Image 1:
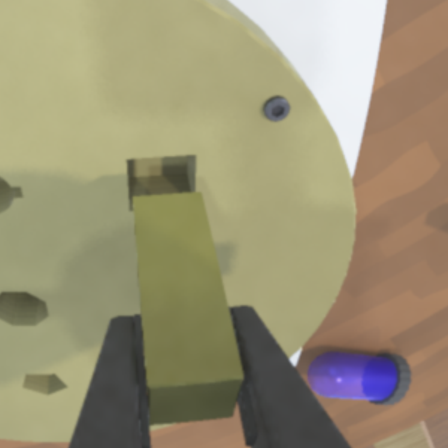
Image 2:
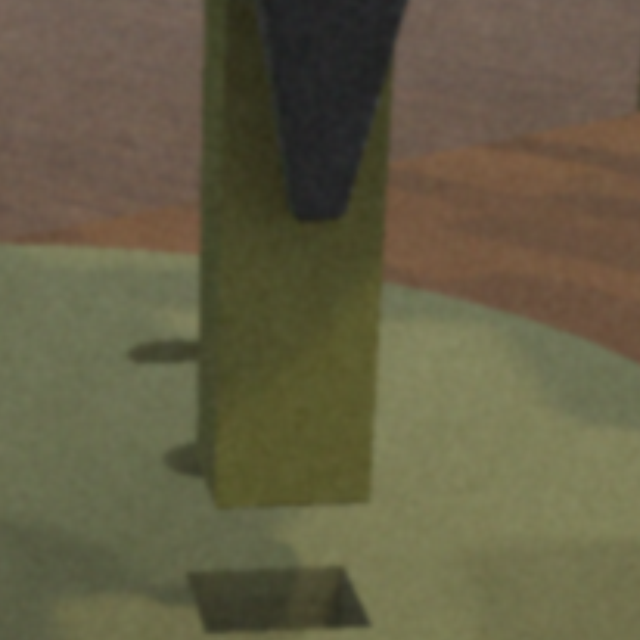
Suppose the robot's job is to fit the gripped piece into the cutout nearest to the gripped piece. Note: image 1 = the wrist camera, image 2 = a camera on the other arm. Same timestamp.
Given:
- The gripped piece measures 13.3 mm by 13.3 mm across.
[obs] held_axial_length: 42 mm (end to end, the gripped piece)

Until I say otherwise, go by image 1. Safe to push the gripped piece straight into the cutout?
Yes. It's lined up and straight, so slide it straight in.
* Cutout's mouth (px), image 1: [162, 184]
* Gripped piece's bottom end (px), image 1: [167, 218]
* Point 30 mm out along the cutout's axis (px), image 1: [177, 290]
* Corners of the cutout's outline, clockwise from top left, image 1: [126, 159], [196, 154], [194, 207], [129, 211]
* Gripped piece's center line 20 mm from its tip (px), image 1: [178, 295]
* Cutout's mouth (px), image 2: [276, 598]
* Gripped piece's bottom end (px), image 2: [280, 481]
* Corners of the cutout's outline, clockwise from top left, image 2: [185, 571], [343, 565], [373, 627], [205, 633]
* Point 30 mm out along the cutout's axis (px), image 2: [288, 267]
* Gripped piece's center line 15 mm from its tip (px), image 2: [286, 313]
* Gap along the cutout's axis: 11.1 mm
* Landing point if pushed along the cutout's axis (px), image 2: [276, 598]
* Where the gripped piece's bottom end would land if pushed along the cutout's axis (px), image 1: [162, 184]
